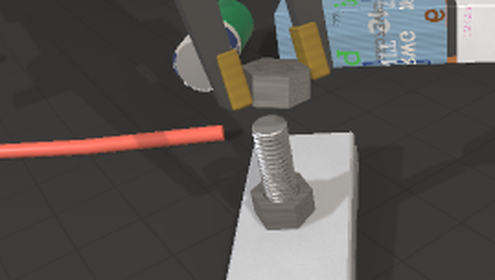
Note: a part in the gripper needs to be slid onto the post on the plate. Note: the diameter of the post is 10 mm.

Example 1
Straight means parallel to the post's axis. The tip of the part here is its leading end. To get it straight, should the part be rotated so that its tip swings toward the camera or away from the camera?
Away from the camera
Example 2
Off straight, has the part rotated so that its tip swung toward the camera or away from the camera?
Toward the camera
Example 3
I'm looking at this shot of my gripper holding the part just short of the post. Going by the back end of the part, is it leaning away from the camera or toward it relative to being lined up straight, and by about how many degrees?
Away from the camera, 12°
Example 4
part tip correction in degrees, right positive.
8
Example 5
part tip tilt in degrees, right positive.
-8
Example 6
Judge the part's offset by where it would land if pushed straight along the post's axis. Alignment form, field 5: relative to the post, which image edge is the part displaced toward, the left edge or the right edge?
Right edge
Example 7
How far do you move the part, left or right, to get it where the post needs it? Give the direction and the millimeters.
2.9 mm left
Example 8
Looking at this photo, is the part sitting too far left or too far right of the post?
It's sitting too far right.
